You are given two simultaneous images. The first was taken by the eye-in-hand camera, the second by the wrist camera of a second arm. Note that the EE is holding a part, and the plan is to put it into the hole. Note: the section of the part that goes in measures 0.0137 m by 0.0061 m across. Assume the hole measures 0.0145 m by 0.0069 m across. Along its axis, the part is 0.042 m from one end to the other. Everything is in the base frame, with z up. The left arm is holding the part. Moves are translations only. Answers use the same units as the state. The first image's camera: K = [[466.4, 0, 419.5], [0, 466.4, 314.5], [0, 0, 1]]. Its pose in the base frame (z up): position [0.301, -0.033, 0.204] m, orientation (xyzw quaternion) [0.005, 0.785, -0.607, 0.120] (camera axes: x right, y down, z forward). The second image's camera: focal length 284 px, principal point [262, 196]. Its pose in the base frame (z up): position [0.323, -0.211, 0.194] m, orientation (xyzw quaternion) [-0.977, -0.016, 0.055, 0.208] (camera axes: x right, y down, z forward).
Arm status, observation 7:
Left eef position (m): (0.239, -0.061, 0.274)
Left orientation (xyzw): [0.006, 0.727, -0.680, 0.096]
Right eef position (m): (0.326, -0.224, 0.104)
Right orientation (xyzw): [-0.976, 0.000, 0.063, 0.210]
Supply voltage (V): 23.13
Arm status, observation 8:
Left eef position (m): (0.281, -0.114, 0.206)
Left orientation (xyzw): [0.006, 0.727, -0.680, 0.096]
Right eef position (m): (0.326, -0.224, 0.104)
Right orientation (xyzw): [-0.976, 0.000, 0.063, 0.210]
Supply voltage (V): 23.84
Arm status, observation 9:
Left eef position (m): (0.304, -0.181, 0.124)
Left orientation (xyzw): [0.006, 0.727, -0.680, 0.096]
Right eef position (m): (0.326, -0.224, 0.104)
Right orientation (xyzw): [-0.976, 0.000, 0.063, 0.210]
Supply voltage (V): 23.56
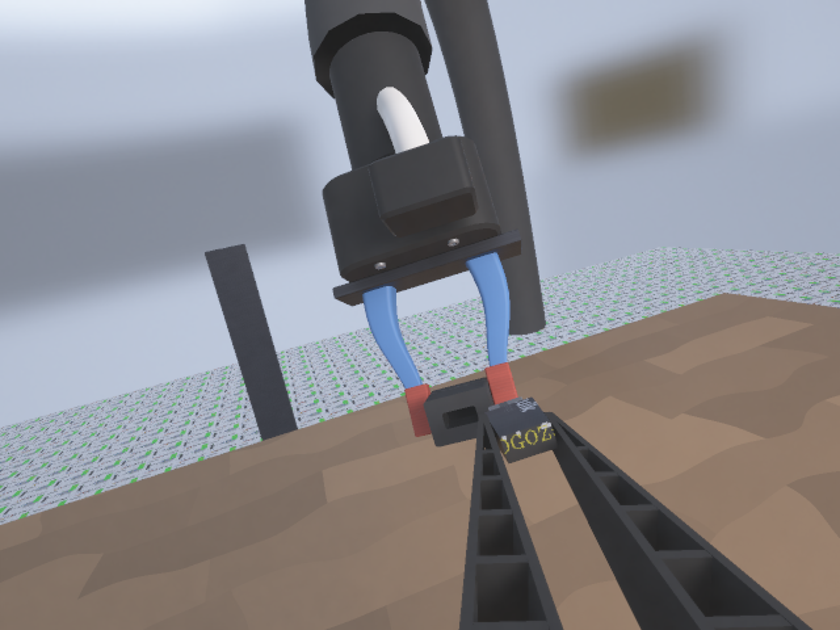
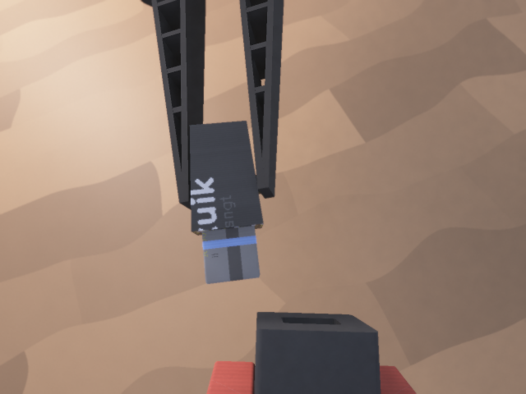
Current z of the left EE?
0.124 m

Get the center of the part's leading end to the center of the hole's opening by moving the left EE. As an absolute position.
(0.324, -0.189, 0.118)
